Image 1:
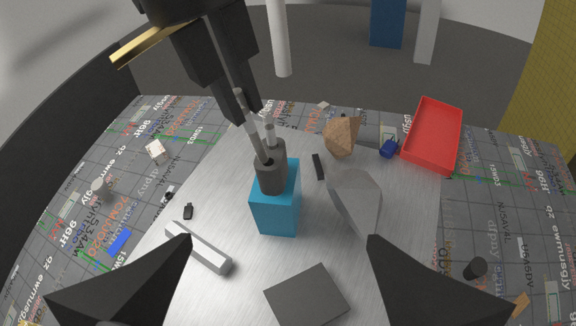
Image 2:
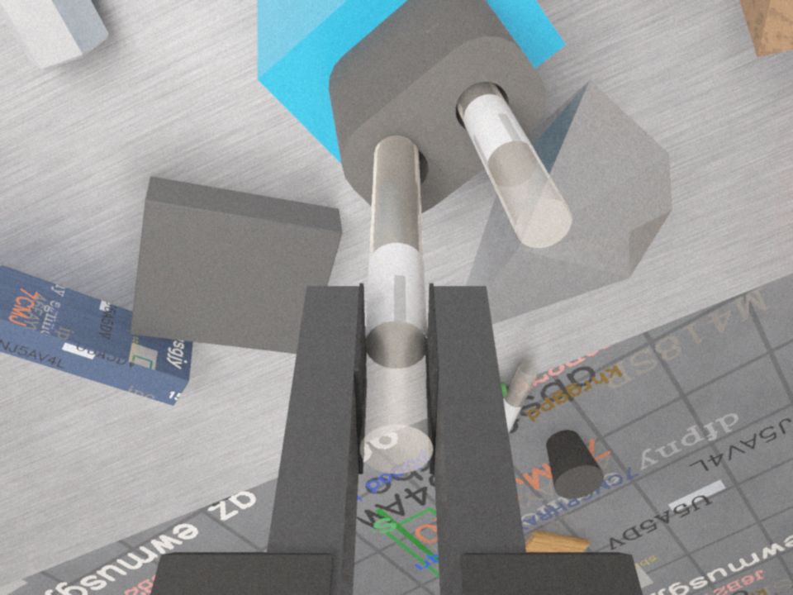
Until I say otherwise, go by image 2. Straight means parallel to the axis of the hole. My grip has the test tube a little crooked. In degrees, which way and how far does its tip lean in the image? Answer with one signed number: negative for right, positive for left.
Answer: -8°
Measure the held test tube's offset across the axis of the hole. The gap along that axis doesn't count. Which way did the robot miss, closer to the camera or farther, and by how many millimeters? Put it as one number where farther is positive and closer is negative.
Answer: -5.0 mm
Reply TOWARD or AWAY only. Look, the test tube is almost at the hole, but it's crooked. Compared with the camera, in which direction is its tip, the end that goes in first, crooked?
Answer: AWAY
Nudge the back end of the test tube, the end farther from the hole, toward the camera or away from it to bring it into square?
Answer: Away from it
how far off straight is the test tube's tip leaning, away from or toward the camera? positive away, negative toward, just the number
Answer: +2°
